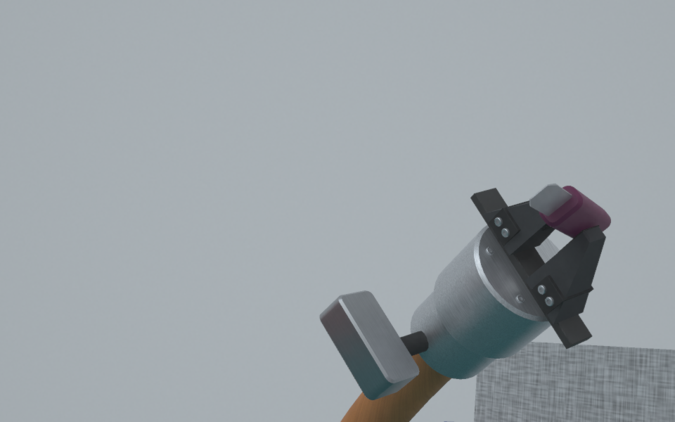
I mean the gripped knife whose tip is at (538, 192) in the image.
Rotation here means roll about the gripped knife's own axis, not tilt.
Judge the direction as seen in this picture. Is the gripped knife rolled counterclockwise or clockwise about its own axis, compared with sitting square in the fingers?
Counterclockwise
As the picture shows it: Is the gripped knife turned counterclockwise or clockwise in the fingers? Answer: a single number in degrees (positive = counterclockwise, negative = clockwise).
5
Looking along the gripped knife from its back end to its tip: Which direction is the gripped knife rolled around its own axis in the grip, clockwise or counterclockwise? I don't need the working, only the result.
Clockwise
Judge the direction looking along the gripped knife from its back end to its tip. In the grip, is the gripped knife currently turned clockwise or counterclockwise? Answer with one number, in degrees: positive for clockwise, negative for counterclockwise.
5
